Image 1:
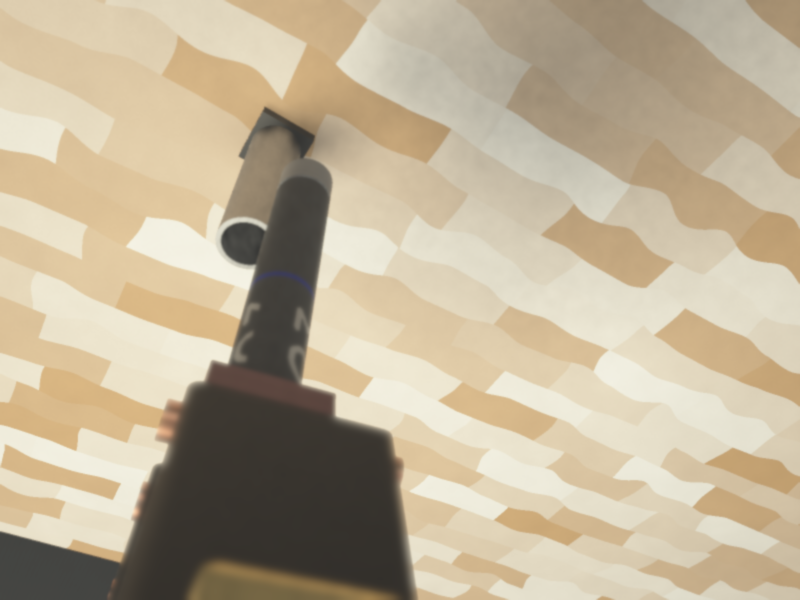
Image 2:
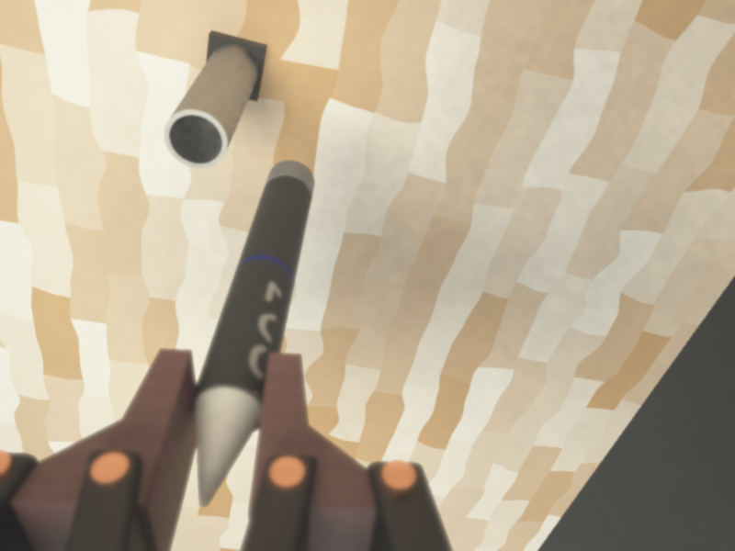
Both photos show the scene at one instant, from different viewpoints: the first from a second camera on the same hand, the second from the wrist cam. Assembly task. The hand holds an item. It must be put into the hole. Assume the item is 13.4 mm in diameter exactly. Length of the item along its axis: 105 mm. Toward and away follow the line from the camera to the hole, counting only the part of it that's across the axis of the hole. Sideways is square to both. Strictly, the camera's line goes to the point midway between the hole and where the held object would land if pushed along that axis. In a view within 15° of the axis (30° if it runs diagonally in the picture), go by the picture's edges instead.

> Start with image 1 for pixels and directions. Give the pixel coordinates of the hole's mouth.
(246, 244)
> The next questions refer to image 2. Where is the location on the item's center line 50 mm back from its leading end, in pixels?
(263, 284)
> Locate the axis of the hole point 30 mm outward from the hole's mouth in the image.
(168, 191)
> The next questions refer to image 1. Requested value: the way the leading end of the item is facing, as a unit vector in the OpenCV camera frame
[0.00, -0.64, 0.77]
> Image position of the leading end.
(307, 179)
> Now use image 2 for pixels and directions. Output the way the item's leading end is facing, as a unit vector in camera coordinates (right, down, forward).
[0.02, -0.59, 0.81]
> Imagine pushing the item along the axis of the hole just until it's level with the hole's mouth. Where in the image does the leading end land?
(292, 176)
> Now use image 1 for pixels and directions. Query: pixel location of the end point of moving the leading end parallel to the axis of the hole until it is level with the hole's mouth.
(308, 175)
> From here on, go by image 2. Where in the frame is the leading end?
(291, 179)
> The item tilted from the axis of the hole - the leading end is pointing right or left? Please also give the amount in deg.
Right, 1.8°
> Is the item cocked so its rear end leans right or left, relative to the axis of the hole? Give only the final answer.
Left
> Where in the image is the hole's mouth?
(195, 139)
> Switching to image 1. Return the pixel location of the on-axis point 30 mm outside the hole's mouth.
(226, 310)
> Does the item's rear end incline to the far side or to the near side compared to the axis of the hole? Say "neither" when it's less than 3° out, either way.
neither
